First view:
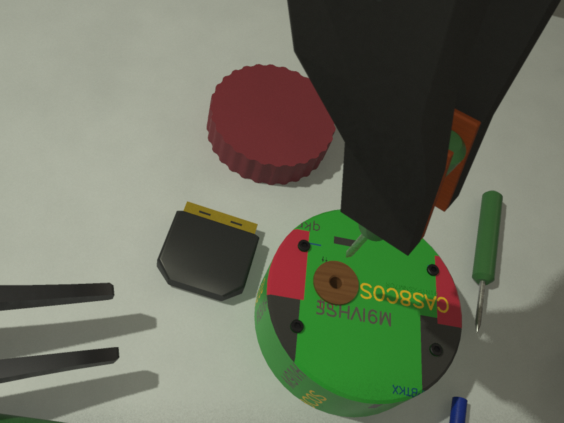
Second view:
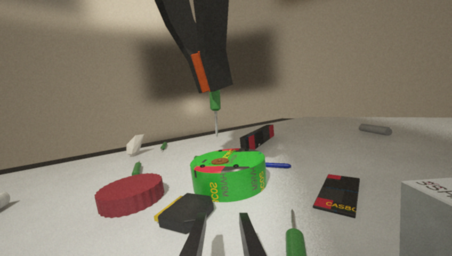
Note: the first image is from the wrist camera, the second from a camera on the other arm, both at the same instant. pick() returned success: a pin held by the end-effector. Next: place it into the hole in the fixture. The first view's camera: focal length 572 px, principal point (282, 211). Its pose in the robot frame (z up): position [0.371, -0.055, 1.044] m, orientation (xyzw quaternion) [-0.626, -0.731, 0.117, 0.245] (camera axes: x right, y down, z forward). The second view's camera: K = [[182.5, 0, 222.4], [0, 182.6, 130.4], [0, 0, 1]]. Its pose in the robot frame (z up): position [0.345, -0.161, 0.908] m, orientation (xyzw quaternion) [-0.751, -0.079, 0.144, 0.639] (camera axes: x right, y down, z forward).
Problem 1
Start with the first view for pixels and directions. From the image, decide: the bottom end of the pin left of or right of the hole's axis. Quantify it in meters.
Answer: 0.0039 m left
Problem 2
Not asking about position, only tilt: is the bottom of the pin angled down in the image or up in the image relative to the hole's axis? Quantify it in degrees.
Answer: 4.2° up
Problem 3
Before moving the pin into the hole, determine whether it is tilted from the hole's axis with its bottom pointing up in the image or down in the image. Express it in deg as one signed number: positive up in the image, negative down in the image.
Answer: 4.2
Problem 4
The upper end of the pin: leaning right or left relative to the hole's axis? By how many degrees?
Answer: 0.3° left
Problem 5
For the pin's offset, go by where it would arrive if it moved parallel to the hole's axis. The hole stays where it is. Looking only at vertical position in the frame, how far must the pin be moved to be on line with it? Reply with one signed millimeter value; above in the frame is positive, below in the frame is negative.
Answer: +0.9 mm
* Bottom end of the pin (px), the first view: (346, 257)
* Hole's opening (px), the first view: (336, 282)
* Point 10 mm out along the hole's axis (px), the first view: (344, 271)
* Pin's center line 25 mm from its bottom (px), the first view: (372, 227)
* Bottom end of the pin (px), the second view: (216, 137)
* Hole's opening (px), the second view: (219, 160)
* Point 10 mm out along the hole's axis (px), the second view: (218, 150)
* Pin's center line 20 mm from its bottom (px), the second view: (215, 115)
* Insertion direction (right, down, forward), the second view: [0.12, 0.98, 0.14]
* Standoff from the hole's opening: 0.0236 m
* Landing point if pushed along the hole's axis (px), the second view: (219, 161)
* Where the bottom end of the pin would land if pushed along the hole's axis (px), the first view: (326, 283)
